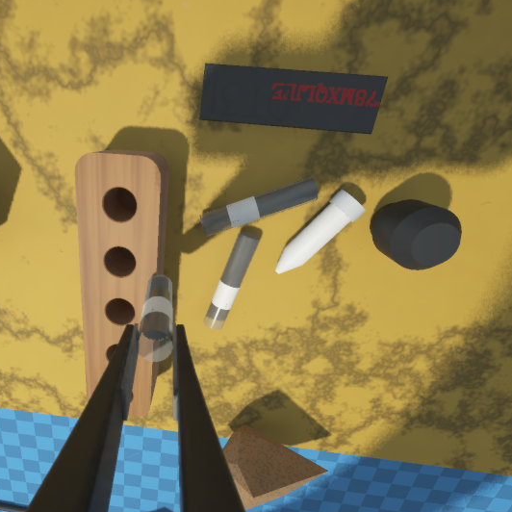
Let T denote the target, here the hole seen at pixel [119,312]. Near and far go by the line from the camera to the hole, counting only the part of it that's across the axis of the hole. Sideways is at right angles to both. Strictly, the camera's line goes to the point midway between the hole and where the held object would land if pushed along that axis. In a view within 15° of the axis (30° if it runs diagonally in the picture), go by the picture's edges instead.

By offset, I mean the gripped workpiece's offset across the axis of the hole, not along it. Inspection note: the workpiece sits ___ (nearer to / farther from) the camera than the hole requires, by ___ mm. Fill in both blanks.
Nearer to, 22 mm

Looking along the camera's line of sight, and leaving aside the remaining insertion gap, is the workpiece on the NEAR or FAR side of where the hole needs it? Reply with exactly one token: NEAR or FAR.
NEAR

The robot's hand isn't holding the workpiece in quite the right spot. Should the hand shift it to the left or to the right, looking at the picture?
It should shift it to the left.

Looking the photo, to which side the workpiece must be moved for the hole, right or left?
Left

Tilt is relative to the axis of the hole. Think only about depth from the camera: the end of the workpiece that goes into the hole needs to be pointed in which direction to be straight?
Toward the camera

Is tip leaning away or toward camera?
away

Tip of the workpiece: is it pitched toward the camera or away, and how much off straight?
Away, 5°

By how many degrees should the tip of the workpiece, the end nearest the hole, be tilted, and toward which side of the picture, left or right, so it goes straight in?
4° to the right

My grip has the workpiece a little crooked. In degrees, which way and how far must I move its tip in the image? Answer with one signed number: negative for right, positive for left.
-4°

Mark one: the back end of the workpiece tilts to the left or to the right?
right
